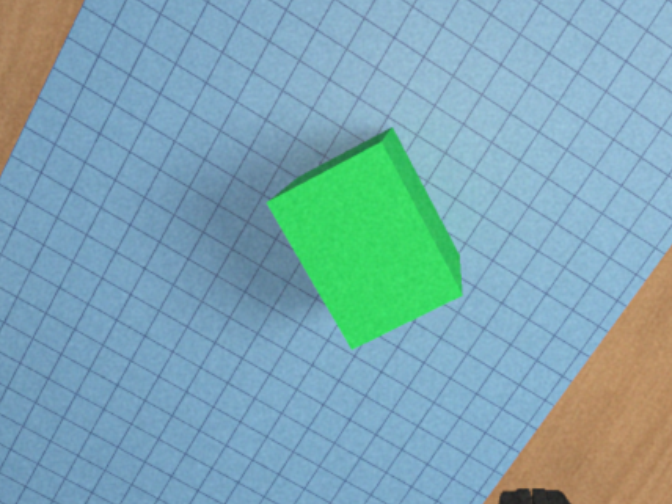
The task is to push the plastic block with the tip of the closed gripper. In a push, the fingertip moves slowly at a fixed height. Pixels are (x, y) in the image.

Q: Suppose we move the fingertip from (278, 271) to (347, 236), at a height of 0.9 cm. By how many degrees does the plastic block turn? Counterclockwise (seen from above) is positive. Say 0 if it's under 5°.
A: 0
